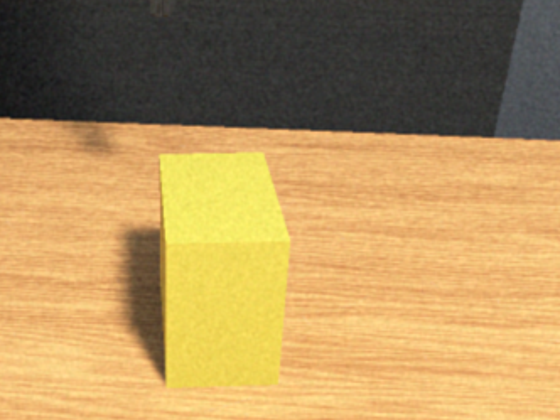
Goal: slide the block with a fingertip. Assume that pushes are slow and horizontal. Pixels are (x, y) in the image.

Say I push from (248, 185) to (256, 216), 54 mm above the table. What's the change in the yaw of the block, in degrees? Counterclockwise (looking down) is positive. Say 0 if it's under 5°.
-14
